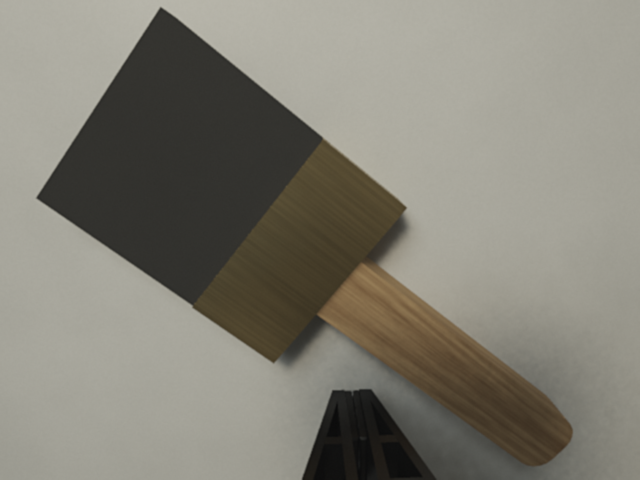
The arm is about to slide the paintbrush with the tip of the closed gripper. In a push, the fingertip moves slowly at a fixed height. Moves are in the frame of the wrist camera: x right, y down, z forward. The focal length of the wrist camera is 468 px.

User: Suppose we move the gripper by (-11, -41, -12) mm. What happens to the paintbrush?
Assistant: It slides along with almost no turn.

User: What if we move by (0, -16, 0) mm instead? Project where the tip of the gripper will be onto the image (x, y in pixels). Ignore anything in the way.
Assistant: (351, 355)

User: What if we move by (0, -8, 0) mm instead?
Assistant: (351, 383)

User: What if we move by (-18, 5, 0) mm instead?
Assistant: (287, 428)

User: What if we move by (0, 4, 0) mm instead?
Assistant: (351, 423)
